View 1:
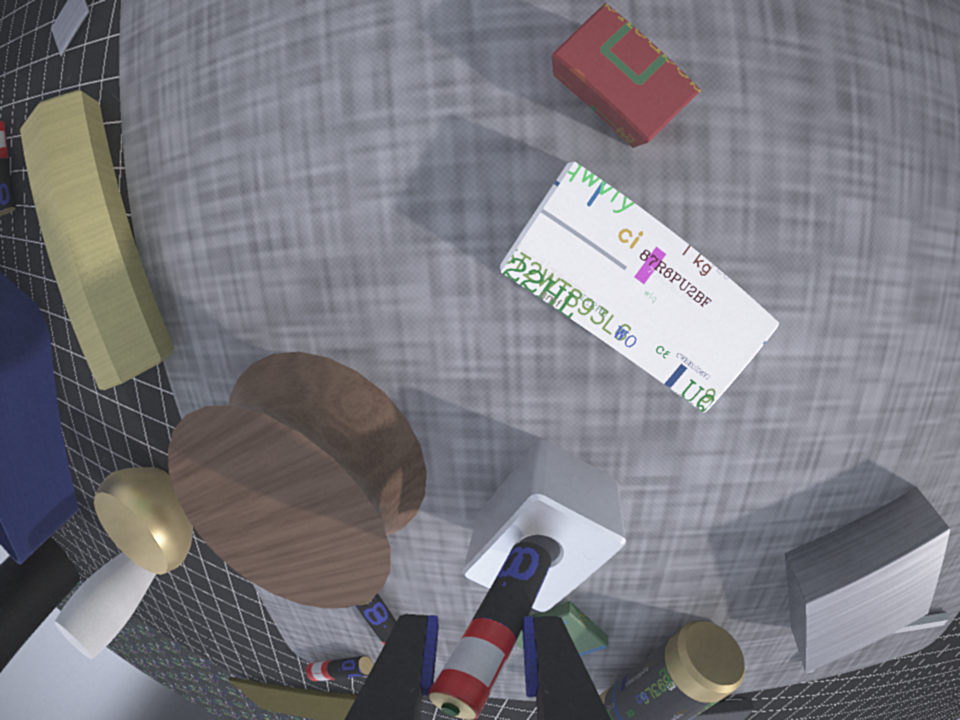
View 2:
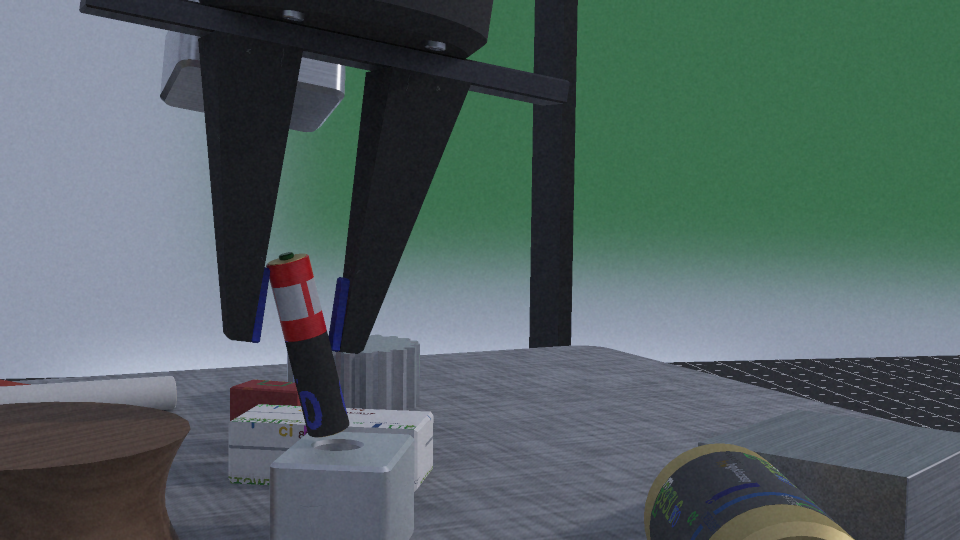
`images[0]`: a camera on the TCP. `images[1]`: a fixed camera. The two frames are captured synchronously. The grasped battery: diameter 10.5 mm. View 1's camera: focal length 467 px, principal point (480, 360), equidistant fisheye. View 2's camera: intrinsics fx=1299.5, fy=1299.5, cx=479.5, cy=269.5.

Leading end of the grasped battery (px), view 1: (531, 556)
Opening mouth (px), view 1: (538, 552)
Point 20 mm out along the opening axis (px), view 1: (531, 615)
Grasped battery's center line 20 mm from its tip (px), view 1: (501, 617)
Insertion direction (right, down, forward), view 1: [0.17, -0.38, 0.91]
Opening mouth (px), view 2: (337, 444)
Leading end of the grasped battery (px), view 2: (329, 430)
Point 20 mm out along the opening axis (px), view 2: (337, 364)
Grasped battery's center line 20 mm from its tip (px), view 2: (310, 353)
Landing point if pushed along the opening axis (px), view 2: (329, 443)
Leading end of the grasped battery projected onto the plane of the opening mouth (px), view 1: (532, 546)
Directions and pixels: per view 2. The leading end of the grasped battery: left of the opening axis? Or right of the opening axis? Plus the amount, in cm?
Left, 0.20 cm
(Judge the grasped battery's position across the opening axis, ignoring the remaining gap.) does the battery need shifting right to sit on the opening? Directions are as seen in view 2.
yes
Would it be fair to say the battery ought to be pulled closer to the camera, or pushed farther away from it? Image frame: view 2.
pulled
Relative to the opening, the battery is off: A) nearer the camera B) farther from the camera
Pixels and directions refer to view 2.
B
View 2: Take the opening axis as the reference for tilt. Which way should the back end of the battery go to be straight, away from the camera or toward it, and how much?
Away from the camera, 5 degrees.
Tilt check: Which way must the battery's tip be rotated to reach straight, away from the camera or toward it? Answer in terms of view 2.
The tip must be rotated 5° toward the camera.
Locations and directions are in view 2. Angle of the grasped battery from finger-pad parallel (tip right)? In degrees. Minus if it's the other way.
23
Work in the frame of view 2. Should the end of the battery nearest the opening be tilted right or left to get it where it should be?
left
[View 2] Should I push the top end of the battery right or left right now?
Right
